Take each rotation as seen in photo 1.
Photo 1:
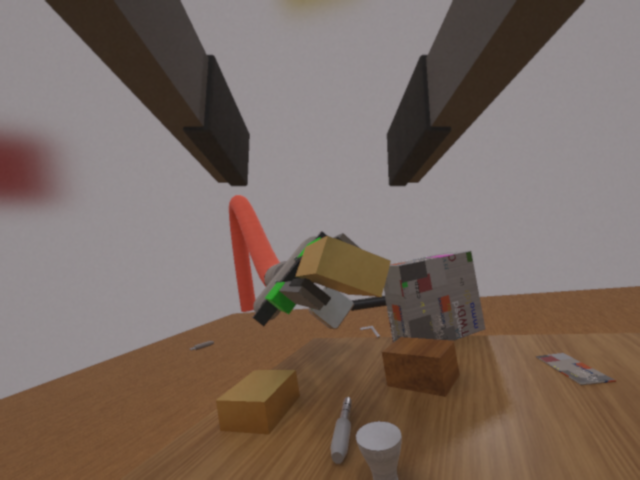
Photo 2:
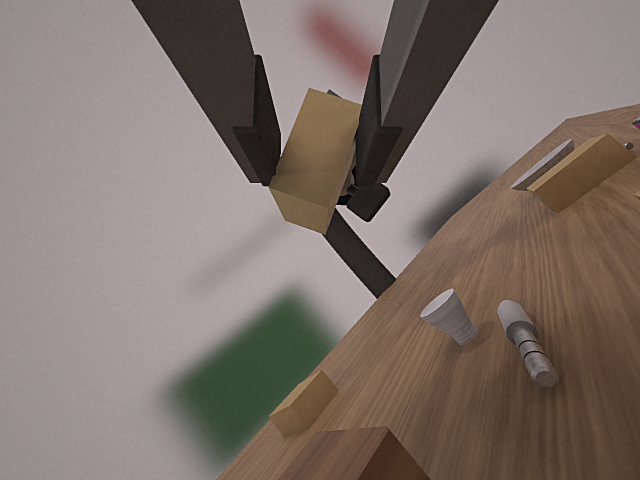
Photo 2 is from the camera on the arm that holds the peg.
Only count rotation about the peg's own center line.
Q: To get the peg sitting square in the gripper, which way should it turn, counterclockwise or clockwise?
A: Clockwise
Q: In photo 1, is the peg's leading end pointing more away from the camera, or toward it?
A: Toward
